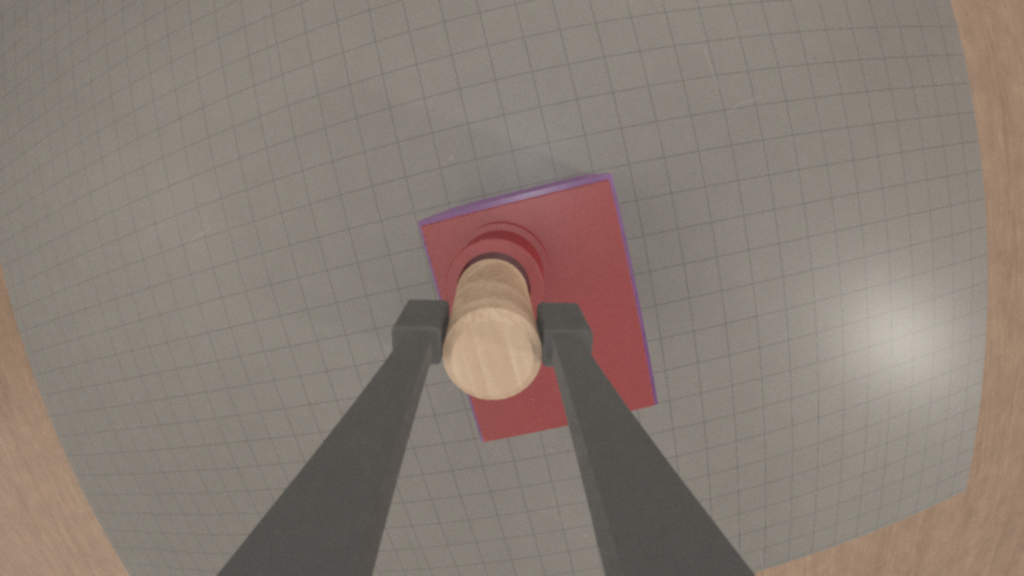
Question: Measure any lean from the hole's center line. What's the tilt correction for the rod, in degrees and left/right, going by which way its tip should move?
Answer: 5° right

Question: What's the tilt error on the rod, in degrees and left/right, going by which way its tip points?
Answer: 5° left

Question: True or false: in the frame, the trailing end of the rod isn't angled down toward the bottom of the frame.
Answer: False

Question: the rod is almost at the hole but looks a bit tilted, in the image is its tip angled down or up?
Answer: its tip is angled up.

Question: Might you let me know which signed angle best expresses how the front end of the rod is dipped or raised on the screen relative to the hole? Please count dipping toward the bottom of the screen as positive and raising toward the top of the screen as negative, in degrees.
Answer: -3°
